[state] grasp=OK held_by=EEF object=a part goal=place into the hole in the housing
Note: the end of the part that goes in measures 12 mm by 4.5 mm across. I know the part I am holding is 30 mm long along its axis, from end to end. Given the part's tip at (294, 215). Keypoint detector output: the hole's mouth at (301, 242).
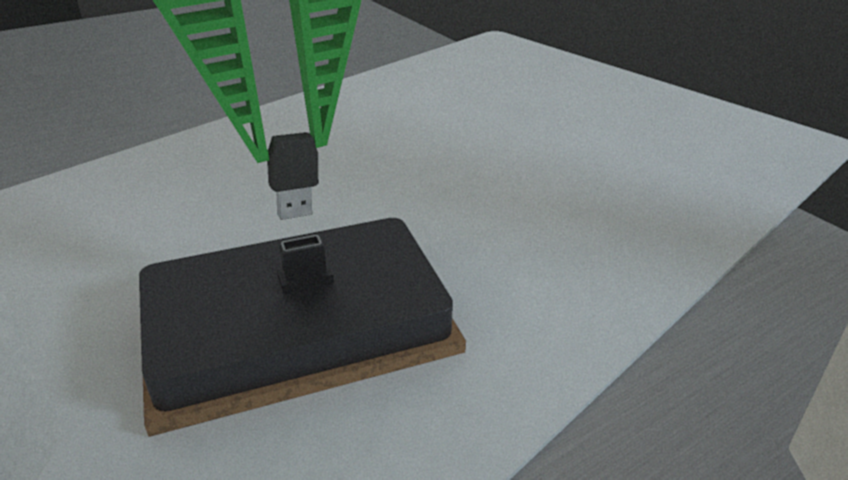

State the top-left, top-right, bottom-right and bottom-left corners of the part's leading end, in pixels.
(276, 214), (308, 209), (312, 215), (280, 220)
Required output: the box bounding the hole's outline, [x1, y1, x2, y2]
[282, 235, 319, 250]
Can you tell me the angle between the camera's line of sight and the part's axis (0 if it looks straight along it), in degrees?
62
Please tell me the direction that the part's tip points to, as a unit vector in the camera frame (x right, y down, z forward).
[-0.07, 0.86, 0.50]
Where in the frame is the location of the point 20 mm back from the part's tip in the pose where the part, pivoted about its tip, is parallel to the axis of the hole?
(288, 167)
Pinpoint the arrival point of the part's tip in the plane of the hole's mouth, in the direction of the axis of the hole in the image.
(297, 232)
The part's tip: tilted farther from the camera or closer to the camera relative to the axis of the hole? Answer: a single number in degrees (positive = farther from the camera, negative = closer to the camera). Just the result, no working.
-5
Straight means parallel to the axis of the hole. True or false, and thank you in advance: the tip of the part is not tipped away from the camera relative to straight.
True
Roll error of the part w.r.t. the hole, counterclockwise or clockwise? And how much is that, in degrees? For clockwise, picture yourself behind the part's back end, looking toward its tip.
7° counterclockwise
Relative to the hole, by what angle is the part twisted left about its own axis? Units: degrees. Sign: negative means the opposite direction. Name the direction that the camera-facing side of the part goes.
-7
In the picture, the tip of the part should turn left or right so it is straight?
right
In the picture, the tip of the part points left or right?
left
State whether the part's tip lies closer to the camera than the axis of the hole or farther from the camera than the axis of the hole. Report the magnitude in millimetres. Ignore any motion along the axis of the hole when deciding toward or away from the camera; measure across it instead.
6.9 mm farther
